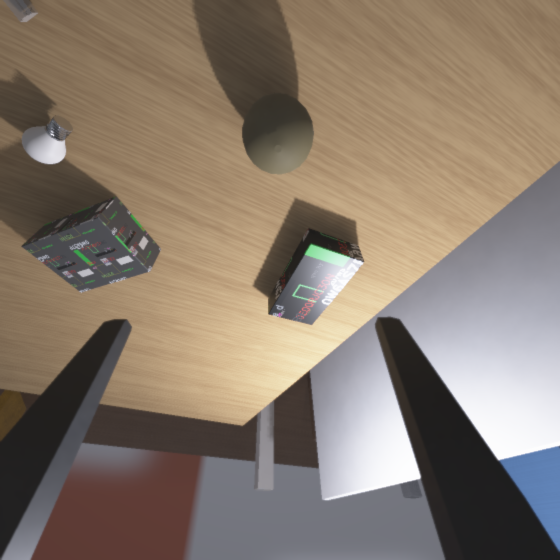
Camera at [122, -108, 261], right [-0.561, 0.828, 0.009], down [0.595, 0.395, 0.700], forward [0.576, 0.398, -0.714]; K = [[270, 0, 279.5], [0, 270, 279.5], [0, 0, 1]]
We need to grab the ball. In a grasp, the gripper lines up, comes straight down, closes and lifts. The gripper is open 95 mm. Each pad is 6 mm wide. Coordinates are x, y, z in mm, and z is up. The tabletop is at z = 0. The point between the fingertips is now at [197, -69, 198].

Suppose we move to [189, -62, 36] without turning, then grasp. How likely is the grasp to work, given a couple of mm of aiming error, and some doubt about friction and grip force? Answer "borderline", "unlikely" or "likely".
borderline
